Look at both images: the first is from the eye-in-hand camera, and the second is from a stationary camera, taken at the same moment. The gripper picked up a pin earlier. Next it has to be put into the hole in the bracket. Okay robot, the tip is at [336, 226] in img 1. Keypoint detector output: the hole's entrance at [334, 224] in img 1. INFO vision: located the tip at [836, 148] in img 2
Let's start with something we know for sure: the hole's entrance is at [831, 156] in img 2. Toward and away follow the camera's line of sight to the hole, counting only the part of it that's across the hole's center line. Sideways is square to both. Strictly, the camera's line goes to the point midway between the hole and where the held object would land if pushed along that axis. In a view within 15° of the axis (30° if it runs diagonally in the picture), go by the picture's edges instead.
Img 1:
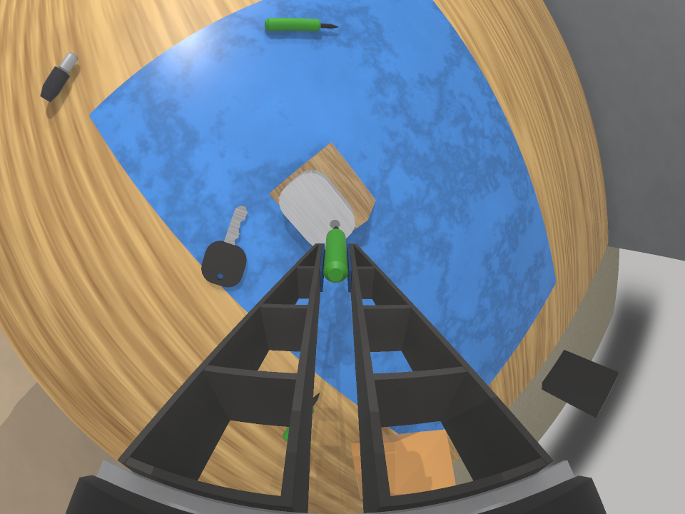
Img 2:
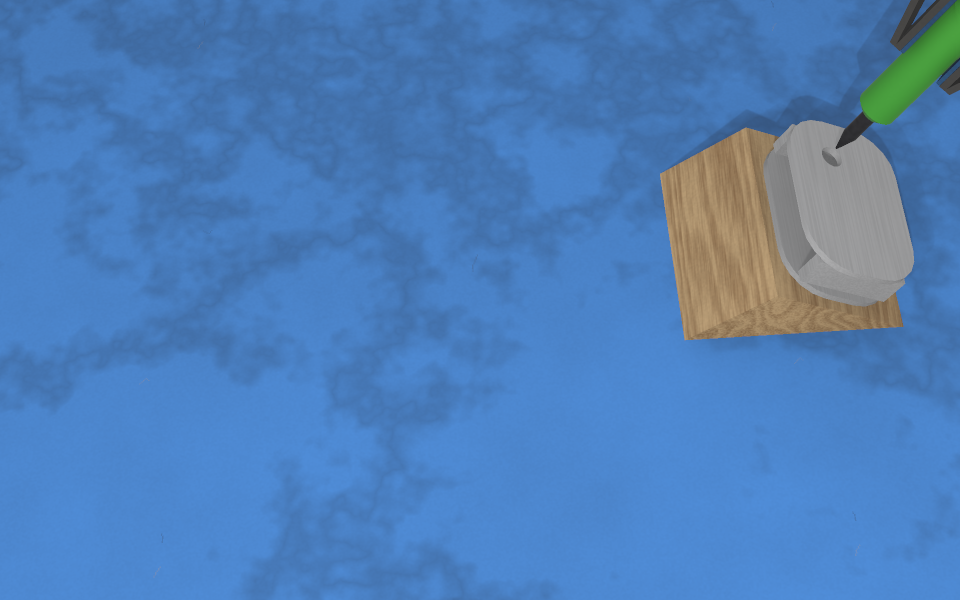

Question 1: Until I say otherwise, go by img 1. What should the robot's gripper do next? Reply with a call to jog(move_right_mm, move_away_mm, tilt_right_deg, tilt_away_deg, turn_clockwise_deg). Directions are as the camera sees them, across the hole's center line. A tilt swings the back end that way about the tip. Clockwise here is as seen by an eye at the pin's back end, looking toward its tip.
jog(-0.7, -0.1, 0, 0, 0)
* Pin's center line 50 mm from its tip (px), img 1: [335, 269]
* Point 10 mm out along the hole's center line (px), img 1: [334, 230]
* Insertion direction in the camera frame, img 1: [-0.02, -0.46, 0.89]
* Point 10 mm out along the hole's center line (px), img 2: [855, 133]
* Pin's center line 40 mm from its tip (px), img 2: [938, 47]
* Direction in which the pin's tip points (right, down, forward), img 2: [-0.44, 0.52, 0.73]
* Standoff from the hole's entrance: 3 mm
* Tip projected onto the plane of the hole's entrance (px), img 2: [829, 154]
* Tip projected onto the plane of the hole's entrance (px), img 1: [336, 224]
